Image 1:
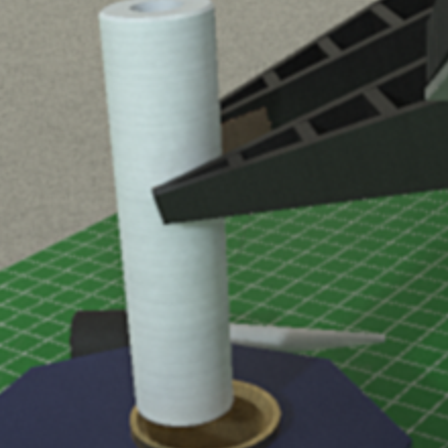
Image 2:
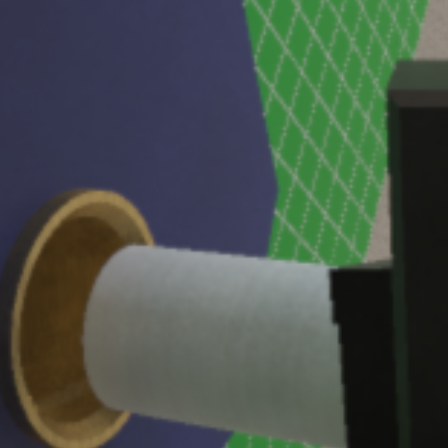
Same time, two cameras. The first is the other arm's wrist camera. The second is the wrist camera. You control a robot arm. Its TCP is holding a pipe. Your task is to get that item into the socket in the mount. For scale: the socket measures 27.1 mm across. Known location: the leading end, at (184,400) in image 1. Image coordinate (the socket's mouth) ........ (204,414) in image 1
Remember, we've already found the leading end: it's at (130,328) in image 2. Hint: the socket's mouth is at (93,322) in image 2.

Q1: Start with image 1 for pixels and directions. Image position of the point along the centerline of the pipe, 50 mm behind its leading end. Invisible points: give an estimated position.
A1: (169,190)
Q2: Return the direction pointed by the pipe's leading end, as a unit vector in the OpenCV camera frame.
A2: [0.09, 0.86, 0.50]
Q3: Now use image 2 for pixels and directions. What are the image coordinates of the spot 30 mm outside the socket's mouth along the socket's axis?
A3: (302,352)
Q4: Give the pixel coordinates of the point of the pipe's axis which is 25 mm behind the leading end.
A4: (301,352)
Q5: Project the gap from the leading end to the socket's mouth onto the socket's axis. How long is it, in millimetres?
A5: 2.9 mm
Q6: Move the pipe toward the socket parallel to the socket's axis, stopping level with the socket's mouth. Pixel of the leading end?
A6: (113,325)
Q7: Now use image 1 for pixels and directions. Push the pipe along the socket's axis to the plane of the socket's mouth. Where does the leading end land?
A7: (185,411)
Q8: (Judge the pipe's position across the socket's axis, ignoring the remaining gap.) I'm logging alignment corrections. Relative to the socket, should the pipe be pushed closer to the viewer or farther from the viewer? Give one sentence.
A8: It should be pushed closer to the viewer.
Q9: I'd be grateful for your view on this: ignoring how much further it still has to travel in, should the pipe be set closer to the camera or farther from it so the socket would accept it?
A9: closer
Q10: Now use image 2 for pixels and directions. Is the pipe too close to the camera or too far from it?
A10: Too far
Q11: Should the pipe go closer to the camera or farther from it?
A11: Closer
